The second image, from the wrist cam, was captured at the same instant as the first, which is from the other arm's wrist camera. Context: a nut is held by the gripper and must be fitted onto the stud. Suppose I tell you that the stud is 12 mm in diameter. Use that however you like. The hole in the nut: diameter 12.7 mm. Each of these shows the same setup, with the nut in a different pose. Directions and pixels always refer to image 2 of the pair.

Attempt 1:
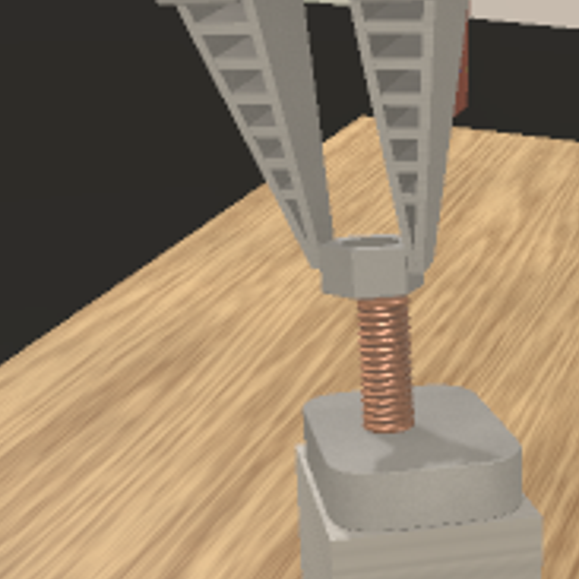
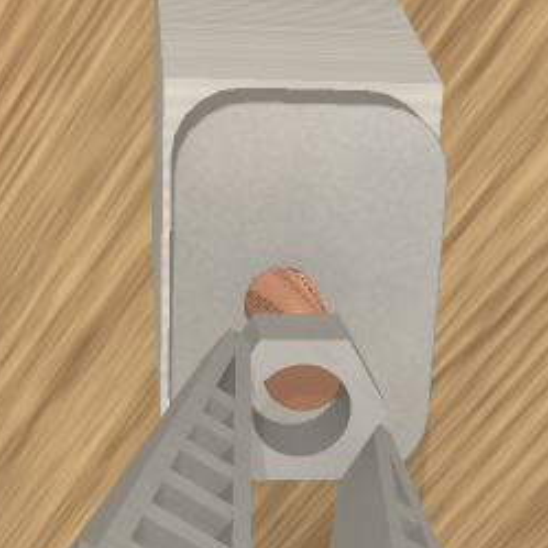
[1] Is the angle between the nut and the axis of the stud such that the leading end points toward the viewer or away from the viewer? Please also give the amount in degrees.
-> 0 degrees
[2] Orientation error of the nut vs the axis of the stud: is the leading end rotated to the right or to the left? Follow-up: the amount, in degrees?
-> 0 degrees
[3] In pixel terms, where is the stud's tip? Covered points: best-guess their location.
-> [305, 372]
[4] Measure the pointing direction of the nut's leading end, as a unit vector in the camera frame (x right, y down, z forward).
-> [-0.13, -0.33, 0.94]

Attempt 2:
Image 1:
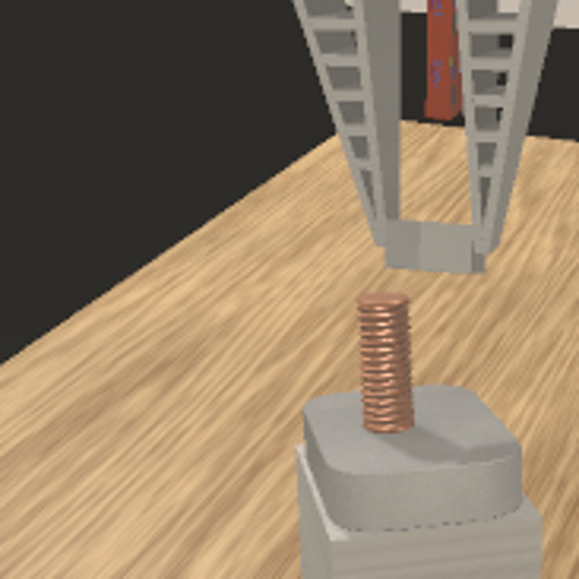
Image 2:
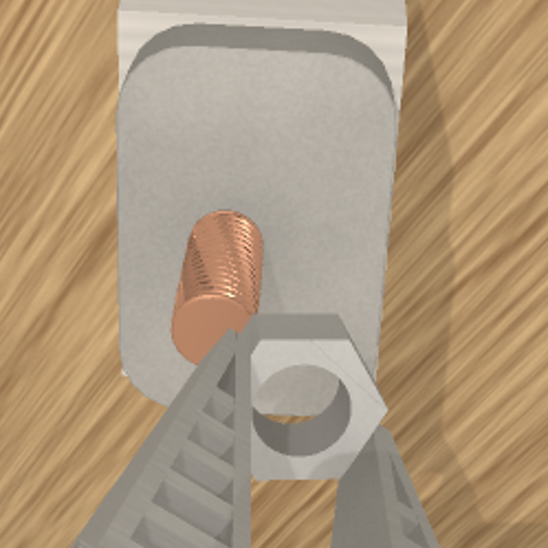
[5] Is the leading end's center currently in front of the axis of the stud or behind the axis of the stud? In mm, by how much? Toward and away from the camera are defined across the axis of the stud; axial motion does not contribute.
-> 3 mm behind
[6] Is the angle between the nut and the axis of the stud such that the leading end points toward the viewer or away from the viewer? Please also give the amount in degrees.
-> 8 degrees away
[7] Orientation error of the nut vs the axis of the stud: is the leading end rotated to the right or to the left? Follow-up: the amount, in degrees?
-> 7 degrees left
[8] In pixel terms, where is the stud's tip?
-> [213, 333]
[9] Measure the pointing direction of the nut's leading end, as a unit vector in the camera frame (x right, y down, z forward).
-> [-0.14, -0.33, 0.93]

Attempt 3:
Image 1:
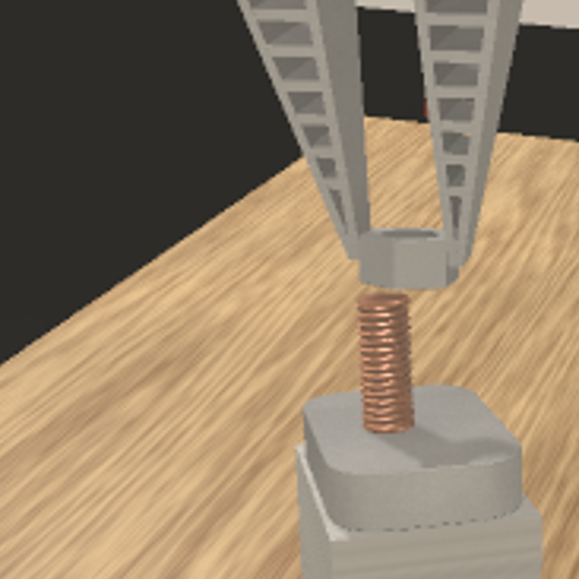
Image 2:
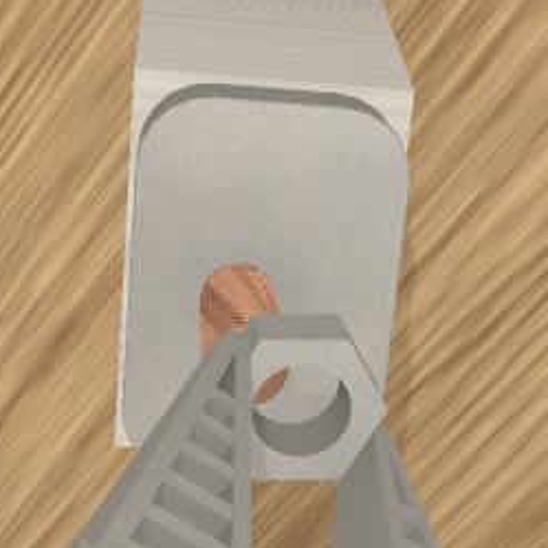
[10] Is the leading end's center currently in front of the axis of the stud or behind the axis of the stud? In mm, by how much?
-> 2 mm behind
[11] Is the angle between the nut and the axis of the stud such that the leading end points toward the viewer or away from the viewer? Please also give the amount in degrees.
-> 1 degree toward
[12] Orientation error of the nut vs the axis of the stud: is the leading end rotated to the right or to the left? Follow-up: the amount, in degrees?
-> 2 degrees left
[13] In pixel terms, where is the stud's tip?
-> [246, 368]
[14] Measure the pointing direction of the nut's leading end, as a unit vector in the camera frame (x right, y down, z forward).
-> [-0.14, -0.33, 0.93]

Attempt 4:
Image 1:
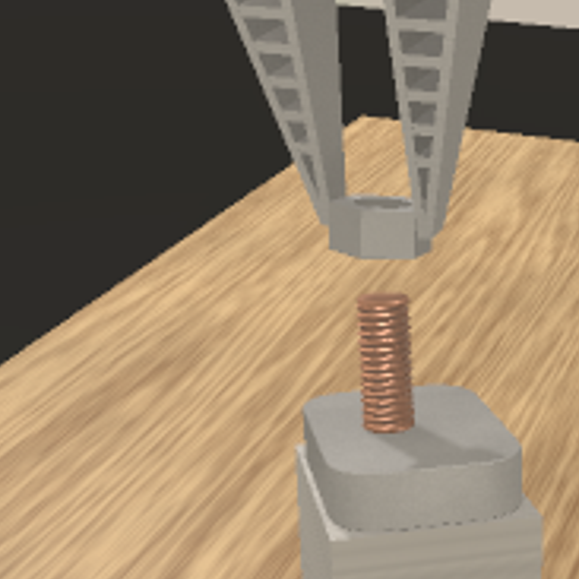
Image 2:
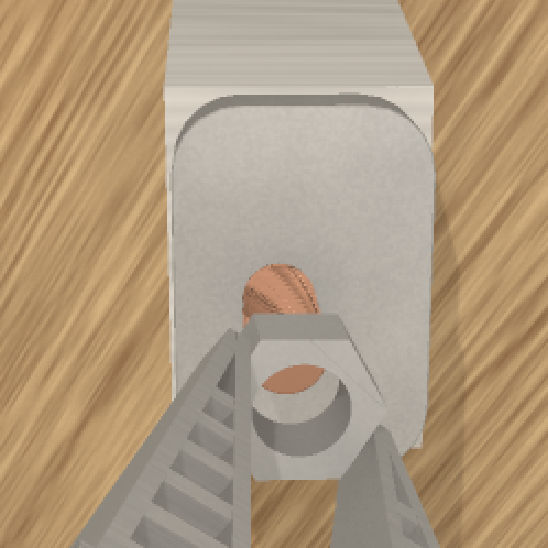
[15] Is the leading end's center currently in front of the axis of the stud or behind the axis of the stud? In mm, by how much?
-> 0 mm
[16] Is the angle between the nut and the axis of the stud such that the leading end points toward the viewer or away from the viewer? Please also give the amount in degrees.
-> 3 degrees toward
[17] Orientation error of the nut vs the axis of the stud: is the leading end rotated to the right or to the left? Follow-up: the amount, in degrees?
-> 3 degrees left
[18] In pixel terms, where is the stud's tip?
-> [287, 356]
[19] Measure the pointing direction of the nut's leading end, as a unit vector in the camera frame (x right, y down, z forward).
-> [-0.14, -0.33, 0.93]
